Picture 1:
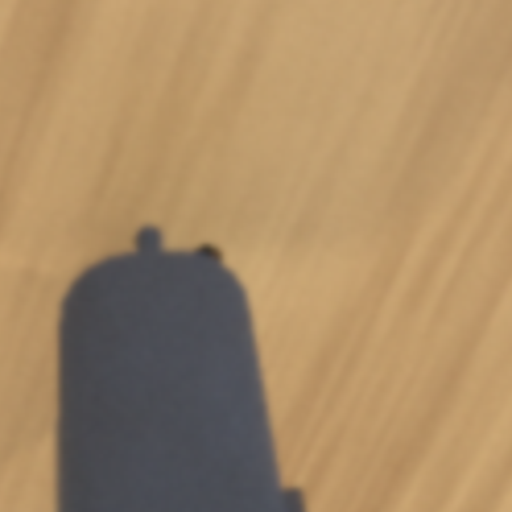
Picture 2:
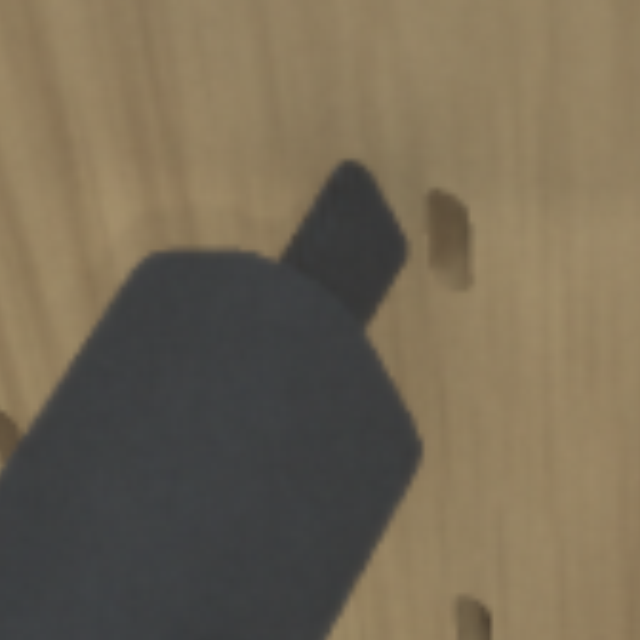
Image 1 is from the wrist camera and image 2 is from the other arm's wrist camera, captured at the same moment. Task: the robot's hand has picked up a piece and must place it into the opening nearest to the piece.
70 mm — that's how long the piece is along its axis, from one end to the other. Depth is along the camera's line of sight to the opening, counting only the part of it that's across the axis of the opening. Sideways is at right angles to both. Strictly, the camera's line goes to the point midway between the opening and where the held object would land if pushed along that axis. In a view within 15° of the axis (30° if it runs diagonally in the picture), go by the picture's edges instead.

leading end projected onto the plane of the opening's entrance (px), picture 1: [149, 259]
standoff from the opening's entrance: 0.3 mm
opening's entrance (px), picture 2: [449, 241]
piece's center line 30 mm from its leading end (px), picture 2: [157, 574]
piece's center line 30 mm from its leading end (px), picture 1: [165, 467]
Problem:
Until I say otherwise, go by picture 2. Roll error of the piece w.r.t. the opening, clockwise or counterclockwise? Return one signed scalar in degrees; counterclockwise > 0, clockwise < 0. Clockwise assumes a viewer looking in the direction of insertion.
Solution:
21
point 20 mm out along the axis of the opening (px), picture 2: [287, 471]
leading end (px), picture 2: [374, 209]
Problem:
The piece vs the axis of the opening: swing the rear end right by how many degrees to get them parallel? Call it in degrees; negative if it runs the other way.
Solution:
-4
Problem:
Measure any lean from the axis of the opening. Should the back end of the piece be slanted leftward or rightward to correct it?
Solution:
It should be slanted leftward.
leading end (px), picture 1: [149, 260]
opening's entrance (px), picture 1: [196, 282]
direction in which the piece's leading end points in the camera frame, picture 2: [0.34, -0.78, 0.52]
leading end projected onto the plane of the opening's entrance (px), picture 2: [376, 205]
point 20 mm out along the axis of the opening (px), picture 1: [192, 407]
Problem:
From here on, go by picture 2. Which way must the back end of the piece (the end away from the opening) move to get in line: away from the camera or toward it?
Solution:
Away from the camera
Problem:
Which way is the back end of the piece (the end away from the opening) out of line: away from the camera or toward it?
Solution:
Toward it
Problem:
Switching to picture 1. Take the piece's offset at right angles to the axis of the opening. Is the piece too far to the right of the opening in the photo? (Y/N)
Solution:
N
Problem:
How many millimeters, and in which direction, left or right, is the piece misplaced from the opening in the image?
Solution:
4.5 mm, left
